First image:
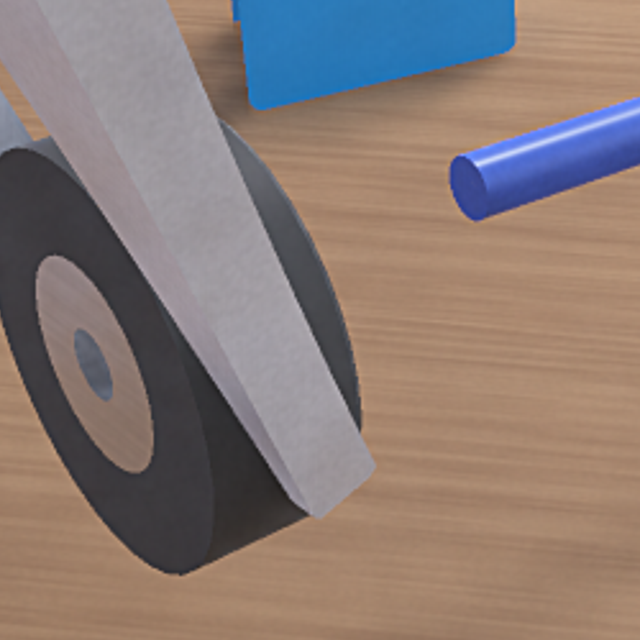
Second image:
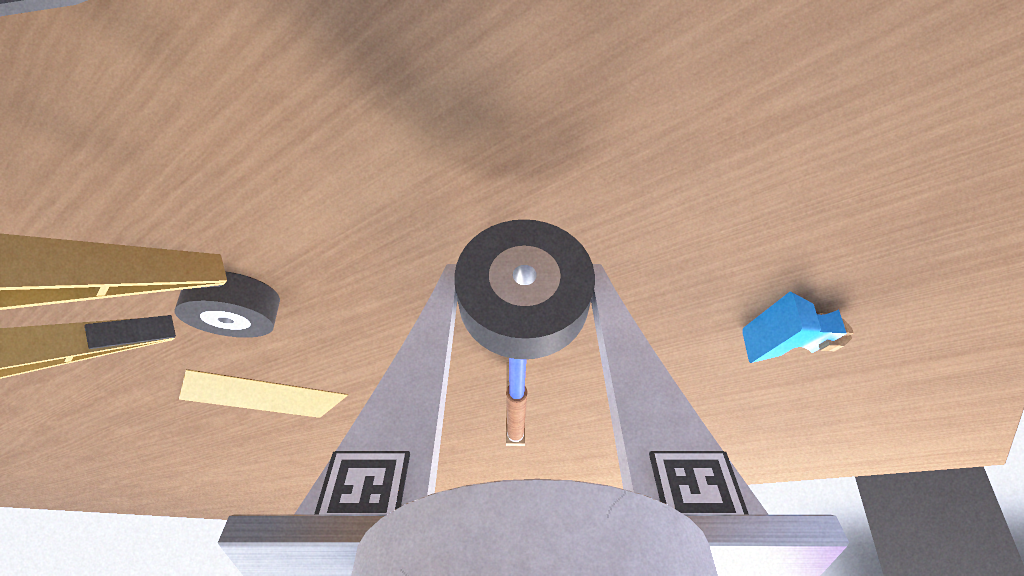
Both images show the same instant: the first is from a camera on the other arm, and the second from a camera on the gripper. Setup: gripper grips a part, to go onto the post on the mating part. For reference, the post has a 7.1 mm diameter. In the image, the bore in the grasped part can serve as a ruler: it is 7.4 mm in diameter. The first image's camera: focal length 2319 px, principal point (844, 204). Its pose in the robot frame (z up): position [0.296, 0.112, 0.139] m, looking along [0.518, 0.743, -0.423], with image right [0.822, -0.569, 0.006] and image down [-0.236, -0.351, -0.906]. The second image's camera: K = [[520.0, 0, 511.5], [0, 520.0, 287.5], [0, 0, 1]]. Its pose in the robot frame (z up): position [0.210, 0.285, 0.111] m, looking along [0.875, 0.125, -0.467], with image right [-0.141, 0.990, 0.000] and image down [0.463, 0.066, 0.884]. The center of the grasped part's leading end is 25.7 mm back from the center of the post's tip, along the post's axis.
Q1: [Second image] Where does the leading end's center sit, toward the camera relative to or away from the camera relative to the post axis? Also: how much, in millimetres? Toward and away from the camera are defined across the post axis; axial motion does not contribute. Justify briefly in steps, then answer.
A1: The second image: leading end at (523, 300), post at (518, 343)
The first image: leading end at (243, 304), post at (468, 188)
Let g be the gap along the axis, d the offset away from the second image's camera, and s the offset to the right in the second image
s ≈ 1.4 mm
In the second image it looks 14.4 mm out along the axis: 0.37 g + 0.93 d - 0.01 s = 14.4
In the first image it looks 24.3 mm out along the axis: 0.87 g + 0.25 d + 0.43 s = 24.3
Solving: g = 25.7 mm, d = 5.3 mm
=> away, 5.3 mm

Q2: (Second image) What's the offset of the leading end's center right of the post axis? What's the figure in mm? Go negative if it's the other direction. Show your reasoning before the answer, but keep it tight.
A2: Leading end at (523, 300), post at (518, 343)
Gap along the axis ≈ 25.7 mm
Pushed straight on, it lands at (522, 330)
Its miss has a component of 3.8 px right
Scale that way ≈ 2.67 px/mm
Offset = 3.8 / 2.67 = 1.4 mm
=> 1.4

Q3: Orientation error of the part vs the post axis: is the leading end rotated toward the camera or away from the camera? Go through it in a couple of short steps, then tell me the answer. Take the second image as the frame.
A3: Leading end at (523, 300)
10 mm back along its center line: (524, 284)
If it were straight, that would be at (524, 286)
The difference has a component of 1.5 px away from the camera
At about 2.78 px/mm, that's 1.5 / 2.78 = 0.5 mm
Its rear end leans asin(0.5 / 10) = 3° that way, so its leading end points toward the camera
=> toward

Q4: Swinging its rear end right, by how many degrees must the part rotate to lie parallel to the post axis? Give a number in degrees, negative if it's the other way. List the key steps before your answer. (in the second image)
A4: Leading end at (523, 300)
10 mm back along its center line: (524, 284)
If it were straight, that would be at (524, 286)
The difference has a component of 0.2 px left
At about 3.16 px/mm, that's 0.2 / 3.16 = 0.1 mm
Its rear end leans asin(0.1 / 10) = 1° that way, so its leading end points right
=> 1
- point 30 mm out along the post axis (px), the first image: (206, 276)
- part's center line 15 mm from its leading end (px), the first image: (102, 361)
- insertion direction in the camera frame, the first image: [0.73, -0.28, 0.62]
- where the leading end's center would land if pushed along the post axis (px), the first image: (462, 228)

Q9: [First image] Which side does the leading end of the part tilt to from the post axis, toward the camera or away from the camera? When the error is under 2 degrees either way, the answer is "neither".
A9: neither
